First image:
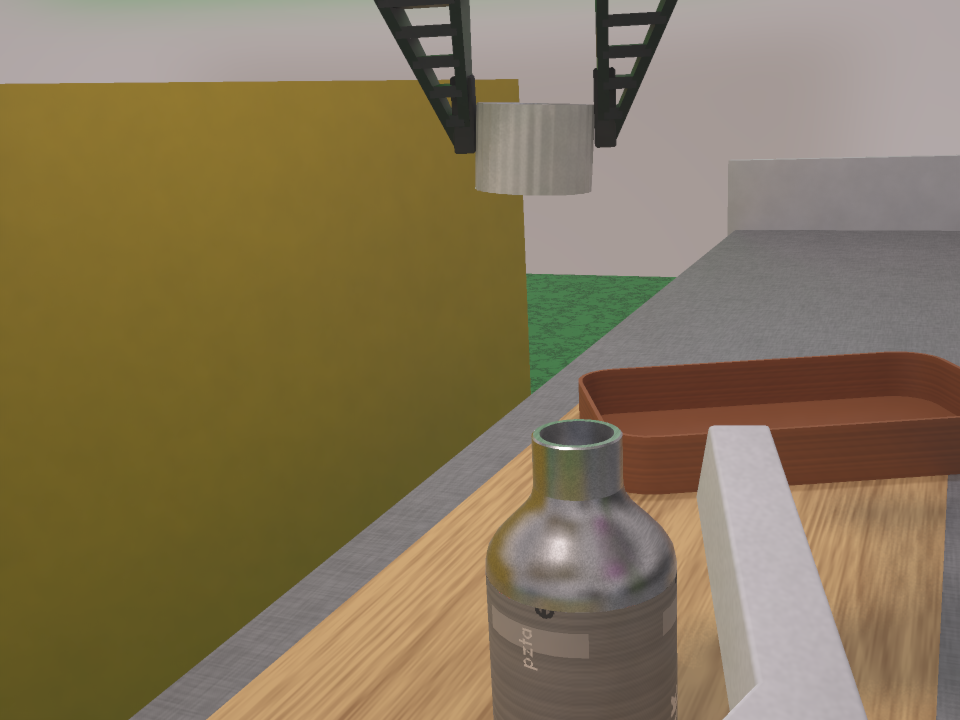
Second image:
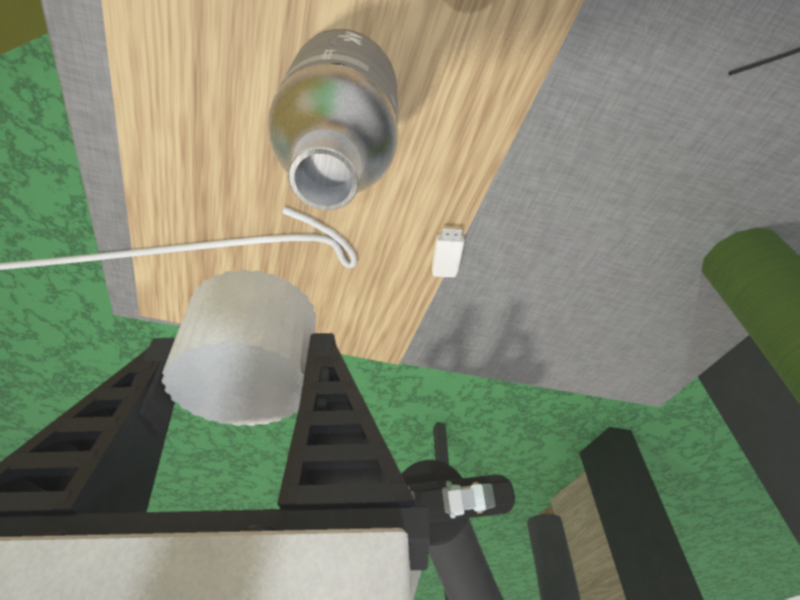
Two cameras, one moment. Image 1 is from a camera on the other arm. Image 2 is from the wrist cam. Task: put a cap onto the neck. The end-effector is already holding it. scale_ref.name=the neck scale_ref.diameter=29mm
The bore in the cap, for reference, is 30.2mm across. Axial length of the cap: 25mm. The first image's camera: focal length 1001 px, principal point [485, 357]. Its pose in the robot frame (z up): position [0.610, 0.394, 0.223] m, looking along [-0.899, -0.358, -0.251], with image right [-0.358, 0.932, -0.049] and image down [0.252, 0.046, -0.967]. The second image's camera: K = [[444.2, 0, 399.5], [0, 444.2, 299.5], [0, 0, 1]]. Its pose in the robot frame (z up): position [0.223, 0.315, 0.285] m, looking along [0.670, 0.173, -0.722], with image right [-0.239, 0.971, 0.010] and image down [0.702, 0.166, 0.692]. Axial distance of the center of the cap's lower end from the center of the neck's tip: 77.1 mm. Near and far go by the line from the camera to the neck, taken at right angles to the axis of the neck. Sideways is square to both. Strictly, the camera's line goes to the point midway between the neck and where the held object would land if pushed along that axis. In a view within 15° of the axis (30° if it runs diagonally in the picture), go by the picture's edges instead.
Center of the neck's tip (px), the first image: [576, 432]
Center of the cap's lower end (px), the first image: [533, 189]
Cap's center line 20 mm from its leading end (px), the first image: [535, 121]
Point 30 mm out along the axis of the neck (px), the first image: [574, 341]
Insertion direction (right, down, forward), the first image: [0.05, 0.97, 0.25]
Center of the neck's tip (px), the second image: [323, 181]
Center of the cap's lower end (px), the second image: [254, 316]
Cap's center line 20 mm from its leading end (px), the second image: [242, 372]
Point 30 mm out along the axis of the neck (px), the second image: [314, 222]
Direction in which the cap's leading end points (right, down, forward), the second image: [-0.08, -0.69, 0.72]
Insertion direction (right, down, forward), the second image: [-0.01, -0.69, 0.72]
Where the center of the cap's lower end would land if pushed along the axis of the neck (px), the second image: [297, 181]
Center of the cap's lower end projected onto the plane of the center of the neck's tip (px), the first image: [542, 433]
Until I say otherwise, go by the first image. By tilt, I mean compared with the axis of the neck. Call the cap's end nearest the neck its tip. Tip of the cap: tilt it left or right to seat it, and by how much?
Right by 4°
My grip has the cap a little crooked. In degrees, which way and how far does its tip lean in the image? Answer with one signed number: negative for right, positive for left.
4°
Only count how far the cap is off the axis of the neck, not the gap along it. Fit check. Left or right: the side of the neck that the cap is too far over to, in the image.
Left
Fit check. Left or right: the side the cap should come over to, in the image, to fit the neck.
Right
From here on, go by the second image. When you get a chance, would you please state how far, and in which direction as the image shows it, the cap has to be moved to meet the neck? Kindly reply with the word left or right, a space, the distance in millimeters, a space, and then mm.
right 10.1 mm
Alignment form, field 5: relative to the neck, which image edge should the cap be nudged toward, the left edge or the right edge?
Right edge
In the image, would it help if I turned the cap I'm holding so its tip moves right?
Yes
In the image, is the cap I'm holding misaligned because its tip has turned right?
No
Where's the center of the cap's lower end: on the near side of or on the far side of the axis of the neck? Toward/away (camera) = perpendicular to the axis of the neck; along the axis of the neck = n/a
Far side
